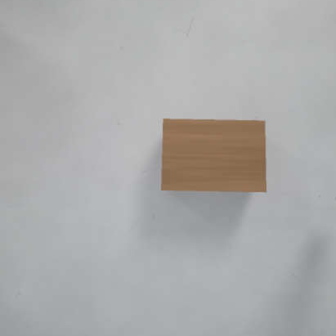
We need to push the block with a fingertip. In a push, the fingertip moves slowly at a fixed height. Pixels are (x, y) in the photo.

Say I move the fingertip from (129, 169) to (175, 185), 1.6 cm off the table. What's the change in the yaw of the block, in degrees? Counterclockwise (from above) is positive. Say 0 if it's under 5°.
17
